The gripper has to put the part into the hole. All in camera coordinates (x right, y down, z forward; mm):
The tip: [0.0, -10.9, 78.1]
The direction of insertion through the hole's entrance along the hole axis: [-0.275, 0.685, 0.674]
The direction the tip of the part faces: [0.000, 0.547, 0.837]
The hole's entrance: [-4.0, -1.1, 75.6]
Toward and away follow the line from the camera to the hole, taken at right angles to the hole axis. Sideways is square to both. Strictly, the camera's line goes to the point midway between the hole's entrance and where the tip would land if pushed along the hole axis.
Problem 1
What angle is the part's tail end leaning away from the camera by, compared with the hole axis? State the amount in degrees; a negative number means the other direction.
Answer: -15.6
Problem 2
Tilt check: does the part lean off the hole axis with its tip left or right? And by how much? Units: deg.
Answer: Right, 12.8 degrees
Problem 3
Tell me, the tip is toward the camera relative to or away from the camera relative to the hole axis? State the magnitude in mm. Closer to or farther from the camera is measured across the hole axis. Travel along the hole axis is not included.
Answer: Away, 9 mm
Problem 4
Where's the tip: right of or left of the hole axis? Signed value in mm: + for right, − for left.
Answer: +1
